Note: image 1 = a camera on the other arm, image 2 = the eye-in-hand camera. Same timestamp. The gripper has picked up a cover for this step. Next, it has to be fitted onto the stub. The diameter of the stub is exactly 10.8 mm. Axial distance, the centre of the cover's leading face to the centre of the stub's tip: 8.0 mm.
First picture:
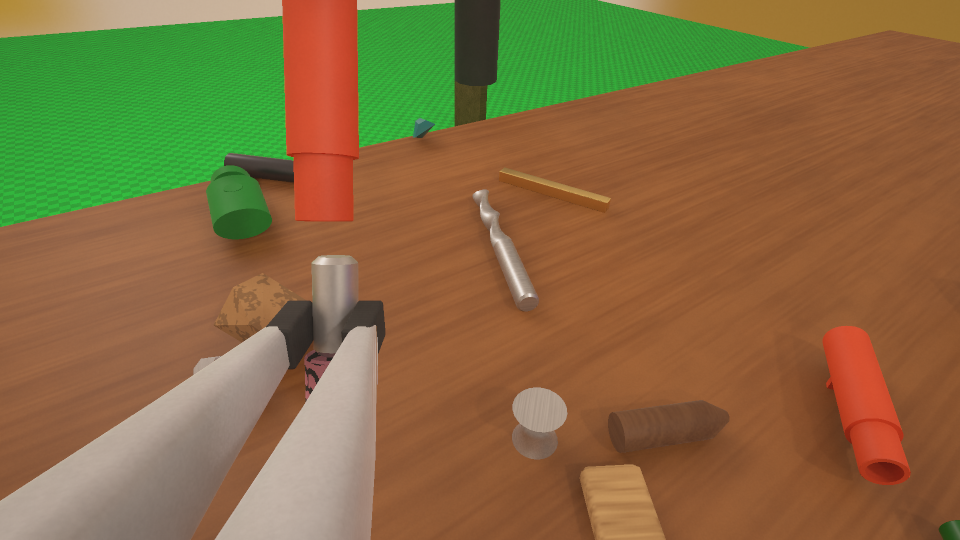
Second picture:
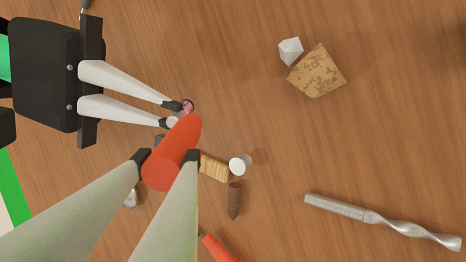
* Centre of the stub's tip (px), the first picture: x=335, y=256
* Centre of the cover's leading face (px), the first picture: x=324, y=221
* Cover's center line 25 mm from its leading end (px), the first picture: x=322, y=125
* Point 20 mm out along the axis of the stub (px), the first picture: x=333, y=171
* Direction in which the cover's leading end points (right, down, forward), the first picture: [-0.02, 0.99, 0.12]
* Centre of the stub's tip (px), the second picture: x=172, y=123
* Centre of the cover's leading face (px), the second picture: x=192, y=122
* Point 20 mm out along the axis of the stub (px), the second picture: x=164, y=132
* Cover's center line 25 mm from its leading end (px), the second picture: x=184, y=135
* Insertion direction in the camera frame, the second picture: [0.03, -0.36, 0.93]
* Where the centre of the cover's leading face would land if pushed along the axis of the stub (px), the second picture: x=194, y=119
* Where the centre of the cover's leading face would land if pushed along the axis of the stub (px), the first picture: x=325, y=250
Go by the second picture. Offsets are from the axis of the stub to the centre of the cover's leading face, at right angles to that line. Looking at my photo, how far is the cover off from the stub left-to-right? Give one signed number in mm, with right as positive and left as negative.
+17.1 mm
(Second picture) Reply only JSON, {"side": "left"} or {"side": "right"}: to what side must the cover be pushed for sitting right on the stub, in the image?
{"side": "left"}
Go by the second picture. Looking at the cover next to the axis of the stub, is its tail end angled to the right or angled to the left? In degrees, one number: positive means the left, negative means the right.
-0.2
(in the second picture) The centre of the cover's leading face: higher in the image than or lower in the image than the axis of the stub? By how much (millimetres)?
3.3 mm higher
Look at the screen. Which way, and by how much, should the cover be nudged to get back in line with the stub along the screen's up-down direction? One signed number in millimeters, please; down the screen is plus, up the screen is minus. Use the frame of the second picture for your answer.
+3.3 mm
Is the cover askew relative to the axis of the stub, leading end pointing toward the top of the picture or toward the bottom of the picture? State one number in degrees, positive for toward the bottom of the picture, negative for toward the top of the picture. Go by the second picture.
0.0
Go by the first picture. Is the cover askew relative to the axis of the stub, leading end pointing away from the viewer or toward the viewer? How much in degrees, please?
0.2° toward
